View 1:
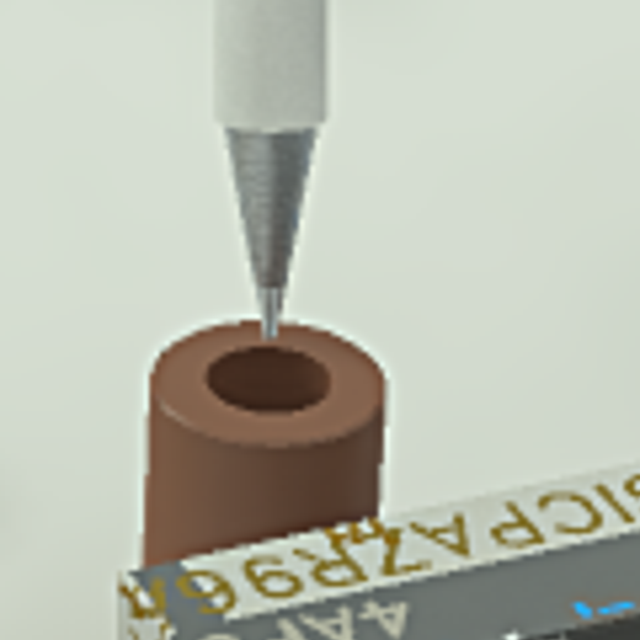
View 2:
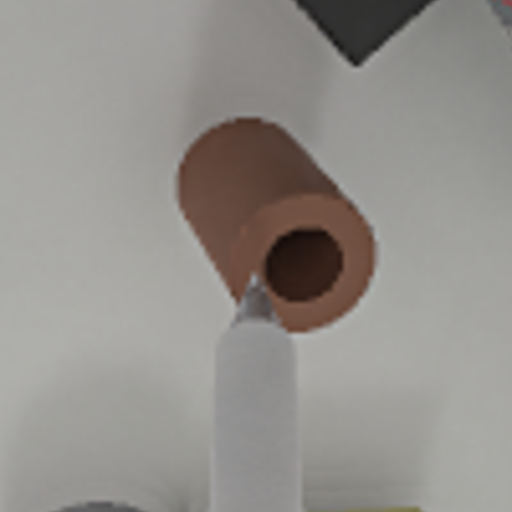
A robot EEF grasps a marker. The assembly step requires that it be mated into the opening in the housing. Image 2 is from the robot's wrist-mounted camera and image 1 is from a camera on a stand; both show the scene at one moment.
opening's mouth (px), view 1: (268, 379)
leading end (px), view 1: (270, 337)
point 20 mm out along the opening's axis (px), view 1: (278, 204)
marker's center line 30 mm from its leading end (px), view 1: (271, 43)
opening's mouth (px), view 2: (303, 265)
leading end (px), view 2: (255, 276)
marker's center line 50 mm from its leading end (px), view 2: (255, 473)
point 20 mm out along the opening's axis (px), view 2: (344, 320)
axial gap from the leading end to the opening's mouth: 0.3 mm
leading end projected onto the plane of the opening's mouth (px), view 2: (255, 276)
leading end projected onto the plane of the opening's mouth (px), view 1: (269, 339)
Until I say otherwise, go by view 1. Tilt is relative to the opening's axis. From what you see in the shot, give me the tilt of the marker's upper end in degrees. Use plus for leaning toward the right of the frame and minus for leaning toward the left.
-3°
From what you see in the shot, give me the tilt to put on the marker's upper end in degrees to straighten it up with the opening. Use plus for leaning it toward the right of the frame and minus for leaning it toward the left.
3°
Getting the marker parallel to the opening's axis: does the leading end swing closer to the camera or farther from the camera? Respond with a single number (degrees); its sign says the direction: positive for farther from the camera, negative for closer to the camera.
15
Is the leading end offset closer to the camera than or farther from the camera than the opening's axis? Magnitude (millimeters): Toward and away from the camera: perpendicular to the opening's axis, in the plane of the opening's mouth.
farther, 7.6 mm
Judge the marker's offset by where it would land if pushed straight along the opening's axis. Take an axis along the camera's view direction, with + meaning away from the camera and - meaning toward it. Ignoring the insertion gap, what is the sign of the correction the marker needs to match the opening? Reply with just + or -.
-
